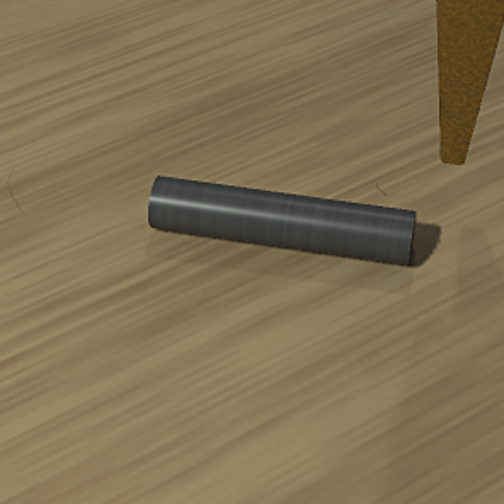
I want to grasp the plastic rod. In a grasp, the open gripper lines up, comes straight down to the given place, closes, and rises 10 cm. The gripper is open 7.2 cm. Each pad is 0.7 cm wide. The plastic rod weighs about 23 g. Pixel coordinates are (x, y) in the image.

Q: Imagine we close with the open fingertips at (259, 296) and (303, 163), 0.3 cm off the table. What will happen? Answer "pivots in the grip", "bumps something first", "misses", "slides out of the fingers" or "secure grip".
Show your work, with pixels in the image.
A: Way in: clear.
The fingers overlap it by 1.6 cm from their tips.
Width at the pads: 1.8 cm
Once gripped, the pads press on it head-on.
Weight: about 23 g
Center of mass: (281, 219), 0.0 cm horizontally from the middle of where it's gripped
The pads can hold that.
Answer: secure grip
